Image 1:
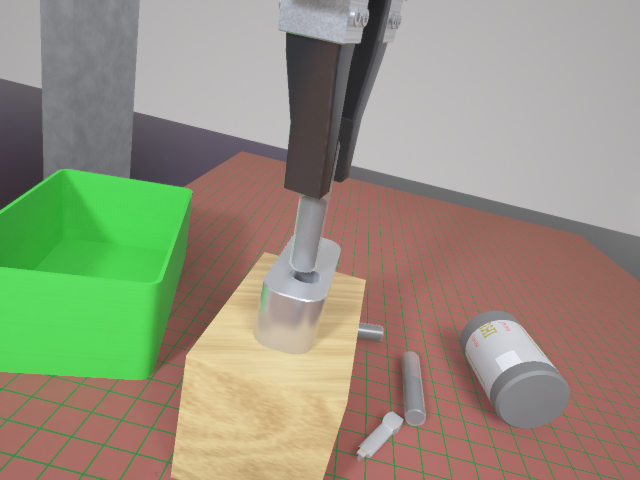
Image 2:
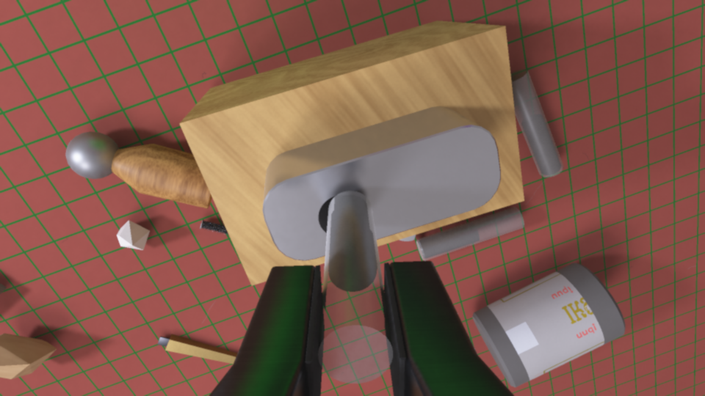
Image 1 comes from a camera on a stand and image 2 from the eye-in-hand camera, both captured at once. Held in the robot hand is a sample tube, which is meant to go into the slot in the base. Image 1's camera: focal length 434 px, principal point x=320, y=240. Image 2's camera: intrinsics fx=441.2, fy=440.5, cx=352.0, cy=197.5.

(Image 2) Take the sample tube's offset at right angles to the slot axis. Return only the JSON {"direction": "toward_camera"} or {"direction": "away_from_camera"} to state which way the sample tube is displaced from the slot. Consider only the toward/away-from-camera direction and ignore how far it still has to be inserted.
{"direction": "toward_camera"}
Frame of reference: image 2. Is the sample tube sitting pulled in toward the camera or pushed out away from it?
Pulled in toward the camera, 2.9 mm.
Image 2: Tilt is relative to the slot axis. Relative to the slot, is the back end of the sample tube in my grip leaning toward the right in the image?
No
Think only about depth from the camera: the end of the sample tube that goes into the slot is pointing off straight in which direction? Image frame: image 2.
Away from the camera
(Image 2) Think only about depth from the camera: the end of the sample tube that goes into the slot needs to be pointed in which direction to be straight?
Toward the camera
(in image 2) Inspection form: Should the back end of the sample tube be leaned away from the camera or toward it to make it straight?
The back end should be leaned 2° away from the camera.
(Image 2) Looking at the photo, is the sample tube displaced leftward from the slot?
No
